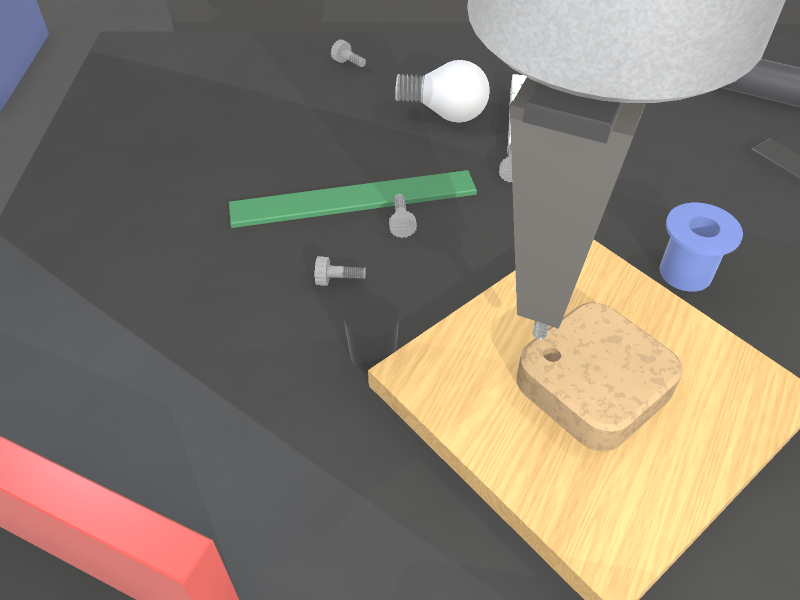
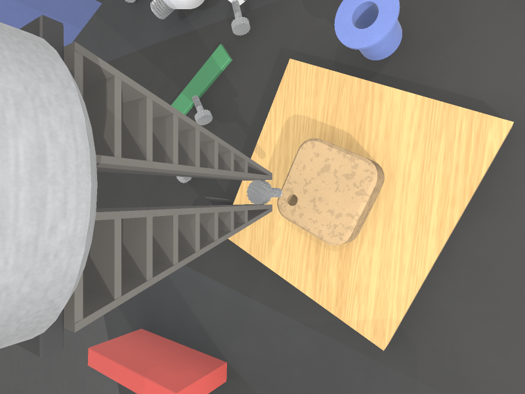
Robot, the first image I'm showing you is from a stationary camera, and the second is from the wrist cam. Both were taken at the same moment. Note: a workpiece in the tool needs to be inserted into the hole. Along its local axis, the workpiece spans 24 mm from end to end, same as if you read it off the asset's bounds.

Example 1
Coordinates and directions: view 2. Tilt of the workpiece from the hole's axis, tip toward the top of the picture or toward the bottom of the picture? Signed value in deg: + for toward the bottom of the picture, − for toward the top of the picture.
-1
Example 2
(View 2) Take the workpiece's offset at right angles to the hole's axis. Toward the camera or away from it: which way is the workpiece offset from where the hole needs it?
Away
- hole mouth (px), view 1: (552, 354)
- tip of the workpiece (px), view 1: (539, 334)
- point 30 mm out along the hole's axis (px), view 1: (563, 307)
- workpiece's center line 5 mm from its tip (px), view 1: (541, 326)
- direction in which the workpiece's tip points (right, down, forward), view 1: [0.00, 0.65, 0.76]
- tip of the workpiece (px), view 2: (278, 192)
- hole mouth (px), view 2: (292, 200)
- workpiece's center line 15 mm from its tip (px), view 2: (265, 192)
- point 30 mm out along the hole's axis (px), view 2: (266, 199)
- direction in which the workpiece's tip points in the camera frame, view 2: [0.54, 0.00, 0.84]
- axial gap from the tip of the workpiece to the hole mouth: 0.005 m
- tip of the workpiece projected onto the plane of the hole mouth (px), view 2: (282, 192)
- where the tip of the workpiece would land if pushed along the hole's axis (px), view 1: (537, 341)
